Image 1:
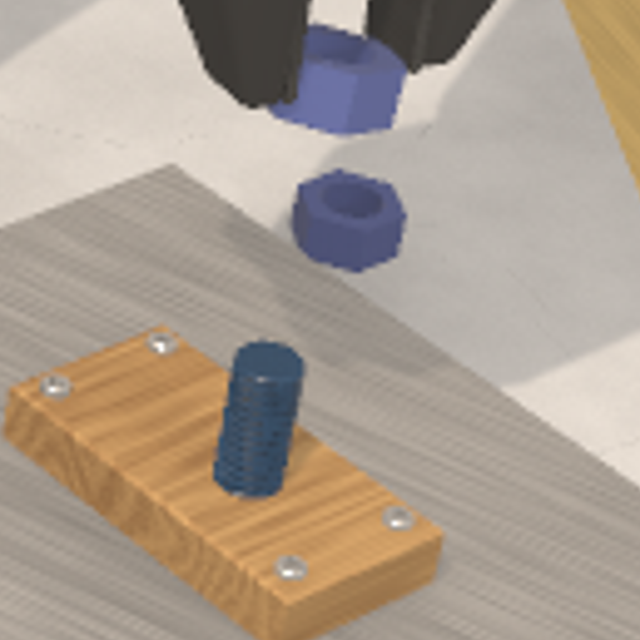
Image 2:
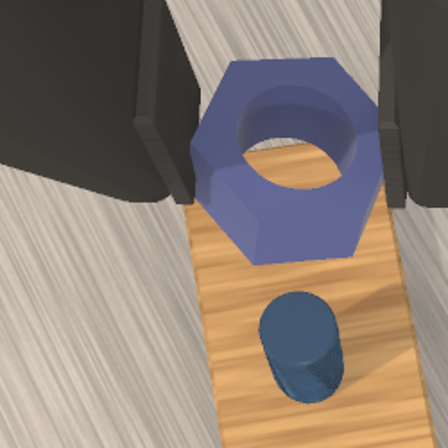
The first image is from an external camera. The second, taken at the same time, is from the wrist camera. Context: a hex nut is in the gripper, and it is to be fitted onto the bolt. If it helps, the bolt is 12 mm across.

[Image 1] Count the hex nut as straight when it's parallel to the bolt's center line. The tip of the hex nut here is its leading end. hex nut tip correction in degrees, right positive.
2.9

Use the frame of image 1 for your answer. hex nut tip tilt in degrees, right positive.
-2.9

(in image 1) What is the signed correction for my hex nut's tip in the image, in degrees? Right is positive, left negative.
2.9°

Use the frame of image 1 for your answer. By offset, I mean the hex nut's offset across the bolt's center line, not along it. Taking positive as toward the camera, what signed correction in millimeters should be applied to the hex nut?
+3.5 mm

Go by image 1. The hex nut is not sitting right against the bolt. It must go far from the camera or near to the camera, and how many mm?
Near to the camera, by 3.5 mm.

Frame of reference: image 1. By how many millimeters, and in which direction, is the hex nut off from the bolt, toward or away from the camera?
3.5 mm away from the camera

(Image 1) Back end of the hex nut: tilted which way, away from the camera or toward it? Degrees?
Away from the camera, 11.6°

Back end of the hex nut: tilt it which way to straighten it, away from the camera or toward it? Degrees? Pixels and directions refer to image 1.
Toward the camera, 11.6°

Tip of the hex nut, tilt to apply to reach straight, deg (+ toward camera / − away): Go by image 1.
-11.6°
